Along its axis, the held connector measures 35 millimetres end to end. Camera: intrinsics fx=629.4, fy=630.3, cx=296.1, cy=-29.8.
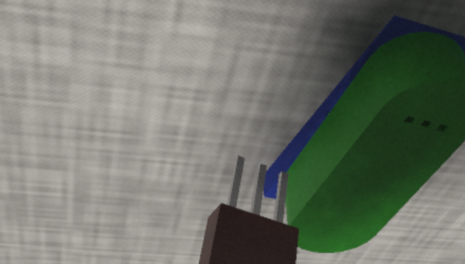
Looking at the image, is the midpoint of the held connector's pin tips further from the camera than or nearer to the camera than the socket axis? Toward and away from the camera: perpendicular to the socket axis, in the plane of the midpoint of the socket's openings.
nearer
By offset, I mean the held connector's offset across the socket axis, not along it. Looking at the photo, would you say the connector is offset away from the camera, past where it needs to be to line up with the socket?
No
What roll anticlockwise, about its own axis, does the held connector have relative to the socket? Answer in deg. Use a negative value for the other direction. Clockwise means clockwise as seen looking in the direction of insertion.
-2
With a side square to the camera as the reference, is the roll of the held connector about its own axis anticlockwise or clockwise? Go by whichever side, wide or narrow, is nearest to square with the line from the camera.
clockwise
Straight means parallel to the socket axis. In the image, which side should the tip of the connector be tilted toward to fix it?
Left
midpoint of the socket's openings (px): (426, 124)
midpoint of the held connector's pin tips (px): (262, 166)
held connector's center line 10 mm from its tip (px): (252, 233)
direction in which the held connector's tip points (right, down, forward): [0.09, -0.66, 0.74]
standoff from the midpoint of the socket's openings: 15 mm
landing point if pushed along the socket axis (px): (257, 87)
